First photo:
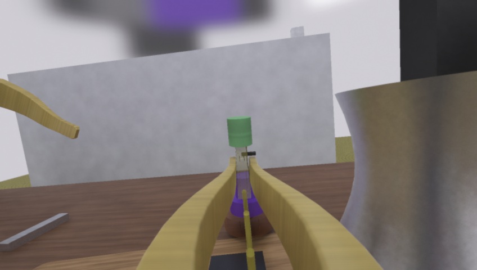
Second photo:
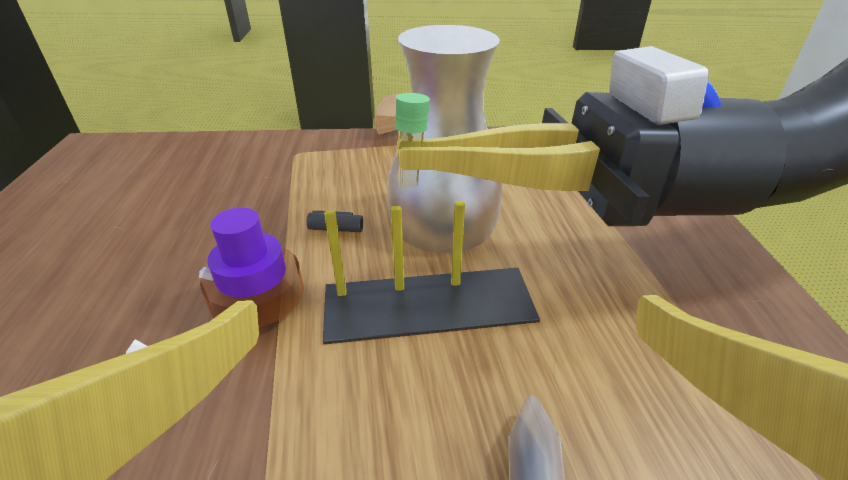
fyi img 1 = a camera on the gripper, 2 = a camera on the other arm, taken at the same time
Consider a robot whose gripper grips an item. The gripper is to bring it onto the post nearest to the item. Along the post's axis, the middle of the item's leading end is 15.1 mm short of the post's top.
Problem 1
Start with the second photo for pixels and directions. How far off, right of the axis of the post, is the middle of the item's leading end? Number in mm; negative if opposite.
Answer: 7.4
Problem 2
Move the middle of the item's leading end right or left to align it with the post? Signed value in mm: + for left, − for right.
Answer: 7.4
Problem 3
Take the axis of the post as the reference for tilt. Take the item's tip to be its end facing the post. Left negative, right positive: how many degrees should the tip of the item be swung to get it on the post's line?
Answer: 4.4°
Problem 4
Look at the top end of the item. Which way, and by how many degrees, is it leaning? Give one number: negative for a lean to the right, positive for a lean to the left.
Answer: -4.4°
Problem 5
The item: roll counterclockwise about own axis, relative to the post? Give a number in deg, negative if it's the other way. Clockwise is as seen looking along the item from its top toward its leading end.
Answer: 0.6
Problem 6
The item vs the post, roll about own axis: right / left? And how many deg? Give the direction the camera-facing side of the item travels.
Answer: 0.6° right
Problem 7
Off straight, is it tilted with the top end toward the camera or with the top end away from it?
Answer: Top away
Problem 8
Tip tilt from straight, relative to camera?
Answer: 1.8° toward the camera.
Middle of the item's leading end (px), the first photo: [244, 195]
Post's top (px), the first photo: [246, 211]
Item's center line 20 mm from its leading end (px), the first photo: [242, 164]
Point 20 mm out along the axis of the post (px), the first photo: [243, 183]
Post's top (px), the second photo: [395, 206]
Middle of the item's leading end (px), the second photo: [407, 183]
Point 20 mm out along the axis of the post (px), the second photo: [394, 176]
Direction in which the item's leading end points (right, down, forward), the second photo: [-0.09, 0.80, 0.59]
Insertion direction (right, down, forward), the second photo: [-0.02, 0.78, 0.62]
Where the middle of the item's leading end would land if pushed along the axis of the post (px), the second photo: [408, 206]
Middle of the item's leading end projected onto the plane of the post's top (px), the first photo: [246, 217]
